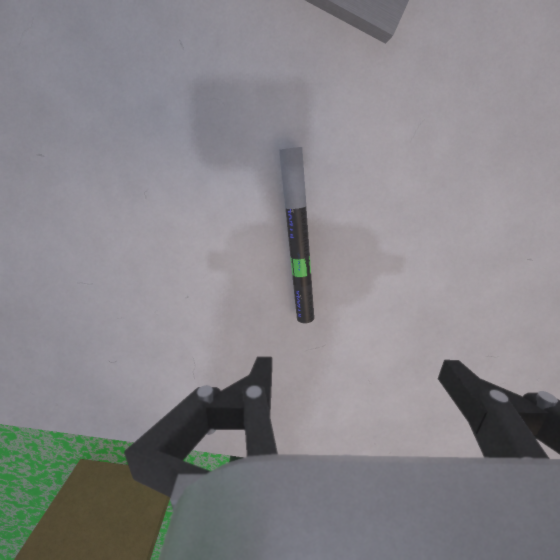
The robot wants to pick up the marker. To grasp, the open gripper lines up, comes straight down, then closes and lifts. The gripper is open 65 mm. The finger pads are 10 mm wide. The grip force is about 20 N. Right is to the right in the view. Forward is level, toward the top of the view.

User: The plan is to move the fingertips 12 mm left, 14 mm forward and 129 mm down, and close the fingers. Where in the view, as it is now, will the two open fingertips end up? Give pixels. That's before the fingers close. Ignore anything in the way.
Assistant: (261, 238) and (343, 240)

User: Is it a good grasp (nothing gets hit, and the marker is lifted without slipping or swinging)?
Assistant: Yes

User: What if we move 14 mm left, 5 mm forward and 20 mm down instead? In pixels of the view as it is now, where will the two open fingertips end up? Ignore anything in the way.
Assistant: (242, 325) and (388, 328)

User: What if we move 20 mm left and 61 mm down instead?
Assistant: (241, 293) and (351, 295)

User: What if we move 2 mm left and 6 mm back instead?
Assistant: (266, 379) and (431, 382)

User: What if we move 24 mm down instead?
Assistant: (273, 330) and (413, 333)
